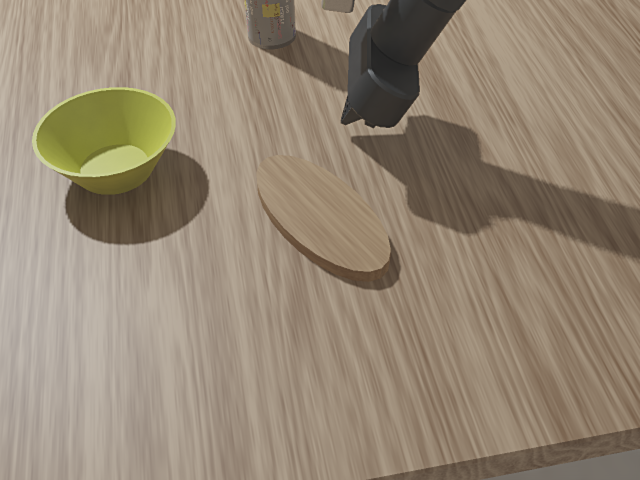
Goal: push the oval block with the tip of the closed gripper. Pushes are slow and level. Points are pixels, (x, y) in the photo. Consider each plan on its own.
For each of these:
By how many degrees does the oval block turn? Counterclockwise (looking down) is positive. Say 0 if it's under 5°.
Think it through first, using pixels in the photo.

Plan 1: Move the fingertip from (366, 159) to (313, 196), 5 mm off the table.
Center of mass: (320, 214)
Looking along the push, its line passes 20 mm right of the center of mass.
Pushing on the right turns it counterclockwise.
Answer: 14

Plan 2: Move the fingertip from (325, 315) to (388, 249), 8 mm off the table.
Center of mass: (320, 214)
Looking along the push, its line passes 71 mm right of the center of mass.
Pushing on the right turns it counterclockwise.
Answer: 22
